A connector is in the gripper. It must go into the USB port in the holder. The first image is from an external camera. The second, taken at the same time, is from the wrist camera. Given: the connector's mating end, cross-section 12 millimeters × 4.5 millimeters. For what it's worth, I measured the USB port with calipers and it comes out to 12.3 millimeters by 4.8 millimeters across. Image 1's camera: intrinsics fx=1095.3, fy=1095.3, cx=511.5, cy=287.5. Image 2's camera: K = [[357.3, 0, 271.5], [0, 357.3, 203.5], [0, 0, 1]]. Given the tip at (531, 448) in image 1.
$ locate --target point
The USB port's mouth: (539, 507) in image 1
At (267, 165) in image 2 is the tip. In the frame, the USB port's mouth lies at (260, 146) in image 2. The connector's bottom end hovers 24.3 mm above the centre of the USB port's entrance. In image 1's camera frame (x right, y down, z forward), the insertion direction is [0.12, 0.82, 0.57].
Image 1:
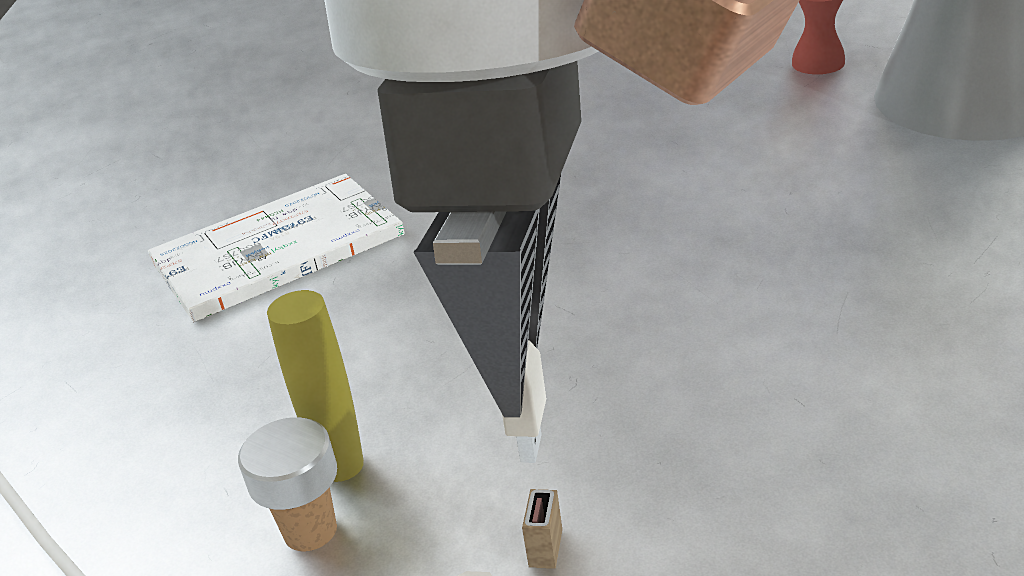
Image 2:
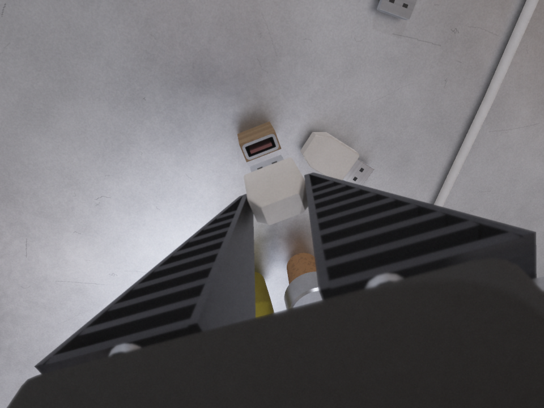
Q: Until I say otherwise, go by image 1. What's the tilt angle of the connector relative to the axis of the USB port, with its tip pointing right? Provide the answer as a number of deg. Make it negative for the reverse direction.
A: 0
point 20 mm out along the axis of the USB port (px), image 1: (532, 459)
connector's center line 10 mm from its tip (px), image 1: (527, 422)
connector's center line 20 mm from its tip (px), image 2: (275, 187)
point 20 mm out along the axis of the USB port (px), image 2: (266, 162)
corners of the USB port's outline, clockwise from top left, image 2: (244, 147), (272, 136), (276, 146), (248, 157)
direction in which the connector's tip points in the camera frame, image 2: [-0.13, -0.43, 0.90]
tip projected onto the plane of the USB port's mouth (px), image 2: (260, 146)
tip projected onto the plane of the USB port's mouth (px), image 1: (540, 507)
